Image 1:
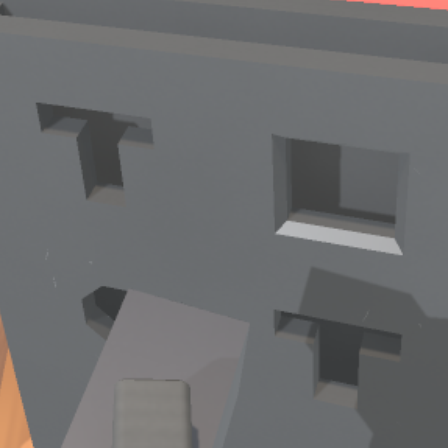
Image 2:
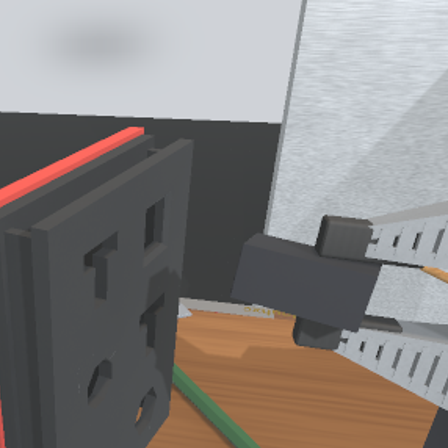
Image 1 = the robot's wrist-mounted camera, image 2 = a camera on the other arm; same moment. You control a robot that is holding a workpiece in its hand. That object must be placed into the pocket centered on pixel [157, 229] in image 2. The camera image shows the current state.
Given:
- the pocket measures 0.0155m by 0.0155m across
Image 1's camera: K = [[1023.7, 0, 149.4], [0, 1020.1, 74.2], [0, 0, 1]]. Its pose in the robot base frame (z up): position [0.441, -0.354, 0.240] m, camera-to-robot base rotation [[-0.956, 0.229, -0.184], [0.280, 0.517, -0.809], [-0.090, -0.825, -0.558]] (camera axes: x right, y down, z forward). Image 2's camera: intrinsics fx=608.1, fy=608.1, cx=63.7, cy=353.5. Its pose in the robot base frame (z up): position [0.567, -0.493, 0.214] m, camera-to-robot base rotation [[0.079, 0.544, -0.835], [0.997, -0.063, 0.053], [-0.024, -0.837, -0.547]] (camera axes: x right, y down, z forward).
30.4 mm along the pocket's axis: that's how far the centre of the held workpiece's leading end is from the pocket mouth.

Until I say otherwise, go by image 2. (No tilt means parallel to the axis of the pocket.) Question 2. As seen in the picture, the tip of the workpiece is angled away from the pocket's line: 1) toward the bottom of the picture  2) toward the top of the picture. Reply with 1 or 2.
2
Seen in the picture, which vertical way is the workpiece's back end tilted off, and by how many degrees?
Down, 3.1°
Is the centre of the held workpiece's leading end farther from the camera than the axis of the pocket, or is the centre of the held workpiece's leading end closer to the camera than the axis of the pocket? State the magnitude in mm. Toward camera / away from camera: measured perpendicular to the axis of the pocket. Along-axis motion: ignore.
Closer, 11.6 mm
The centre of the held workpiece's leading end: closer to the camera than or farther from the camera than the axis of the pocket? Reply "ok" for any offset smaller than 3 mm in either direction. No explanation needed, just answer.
Closer
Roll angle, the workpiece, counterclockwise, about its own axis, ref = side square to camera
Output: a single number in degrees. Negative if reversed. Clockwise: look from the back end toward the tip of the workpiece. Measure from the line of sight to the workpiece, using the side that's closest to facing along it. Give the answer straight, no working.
+16.5
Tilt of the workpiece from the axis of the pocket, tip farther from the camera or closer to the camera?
Closer
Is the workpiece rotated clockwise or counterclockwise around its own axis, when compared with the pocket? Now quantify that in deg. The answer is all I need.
Clockwise, 8.9°
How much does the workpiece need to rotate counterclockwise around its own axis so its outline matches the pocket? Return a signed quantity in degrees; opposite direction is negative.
+8.9
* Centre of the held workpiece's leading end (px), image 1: (185, 340)
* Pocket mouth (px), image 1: (338, 195)
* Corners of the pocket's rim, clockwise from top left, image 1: (282, 144), (397, 160), (392, 245), (284, 227)
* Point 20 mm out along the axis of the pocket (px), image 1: (307, 299)
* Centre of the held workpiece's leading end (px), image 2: (243, 264)
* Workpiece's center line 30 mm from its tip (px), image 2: (361, 295)
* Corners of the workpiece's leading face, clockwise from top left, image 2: (242, 243), (256, 232), (243, 282), (229, 296)
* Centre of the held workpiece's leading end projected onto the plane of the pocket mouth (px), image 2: (139, 243)
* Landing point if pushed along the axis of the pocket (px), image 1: (250, 181)
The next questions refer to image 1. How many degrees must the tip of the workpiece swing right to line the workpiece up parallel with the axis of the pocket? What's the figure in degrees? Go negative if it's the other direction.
+2.0
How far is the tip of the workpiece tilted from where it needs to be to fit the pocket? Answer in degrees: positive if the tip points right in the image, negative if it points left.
-2.0°
